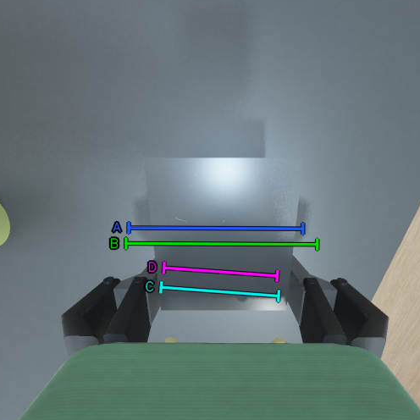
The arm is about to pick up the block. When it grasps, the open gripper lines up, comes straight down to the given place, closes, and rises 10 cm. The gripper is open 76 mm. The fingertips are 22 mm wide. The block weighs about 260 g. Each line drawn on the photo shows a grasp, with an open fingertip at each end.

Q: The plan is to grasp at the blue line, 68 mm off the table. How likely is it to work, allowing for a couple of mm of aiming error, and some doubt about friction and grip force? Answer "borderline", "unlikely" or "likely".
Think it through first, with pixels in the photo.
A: Open fingertips: [128, 227] and [302, 228]
Way in: clear.
The fingers overlap it by 5 mm from their tips.
Width at the pads: 58 mm
Once gripped, the pads press on it head-on.
Weight: about 260 g
Center of mass: [224, 218], 4 mm horizontally from the middle of where it's gripped
The pads can hold that.
Answer: likely
